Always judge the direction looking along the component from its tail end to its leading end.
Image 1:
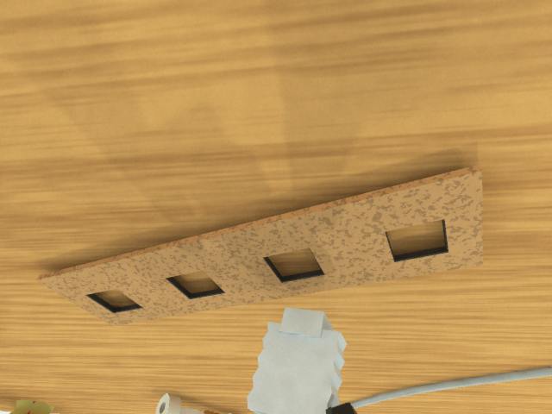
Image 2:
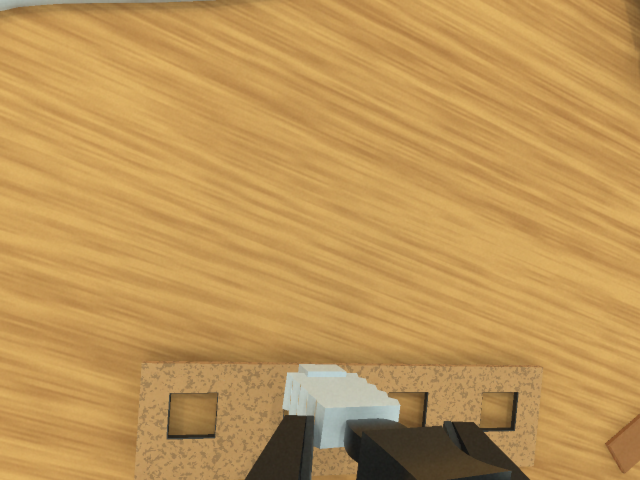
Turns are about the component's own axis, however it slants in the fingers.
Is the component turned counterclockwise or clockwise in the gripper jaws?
clockwise

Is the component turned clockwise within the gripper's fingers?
yes
